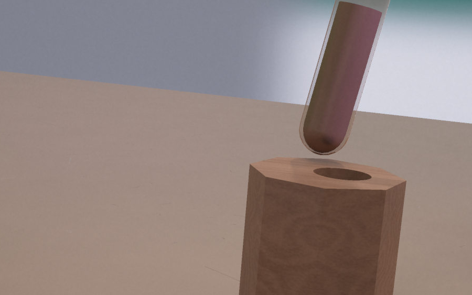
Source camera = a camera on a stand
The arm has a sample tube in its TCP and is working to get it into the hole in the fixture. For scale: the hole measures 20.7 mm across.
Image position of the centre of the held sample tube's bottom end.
[317, 153]
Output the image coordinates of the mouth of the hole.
[342, 173]
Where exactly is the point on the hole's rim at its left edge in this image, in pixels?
[313, 170]
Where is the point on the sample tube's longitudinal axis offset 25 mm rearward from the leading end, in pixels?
[335, 91]
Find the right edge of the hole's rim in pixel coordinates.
[371, 176]
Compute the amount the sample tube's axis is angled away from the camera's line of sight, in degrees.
82.9
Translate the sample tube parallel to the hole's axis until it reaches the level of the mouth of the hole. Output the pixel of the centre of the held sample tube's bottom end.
[316, 160]
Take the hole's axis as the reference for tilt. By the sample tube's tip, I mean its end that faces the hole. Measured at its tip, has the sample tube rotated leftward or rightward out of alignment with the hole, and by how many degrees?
Leftward, 10.6°
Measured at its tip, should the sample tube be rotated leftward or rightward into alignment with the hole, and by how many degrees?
Rightward, 10.6°
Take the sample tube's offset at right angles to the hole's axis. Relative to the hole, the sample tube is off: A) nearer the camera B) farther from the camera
B
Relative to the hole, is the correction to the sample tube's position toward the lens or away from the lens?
Toward the lens
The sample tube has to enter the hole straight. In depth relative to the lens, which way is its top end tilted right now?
Away from the lens
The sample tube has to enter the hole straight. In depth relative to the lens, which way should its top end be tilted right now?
Toward the lens
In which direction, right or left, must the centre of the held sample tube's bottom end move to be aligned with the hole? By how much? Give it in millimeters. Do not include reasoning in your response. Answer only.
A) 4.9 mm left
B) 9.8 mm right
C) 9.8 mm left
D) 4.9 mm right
B
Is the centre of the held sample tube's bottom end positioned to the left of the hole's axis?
yes
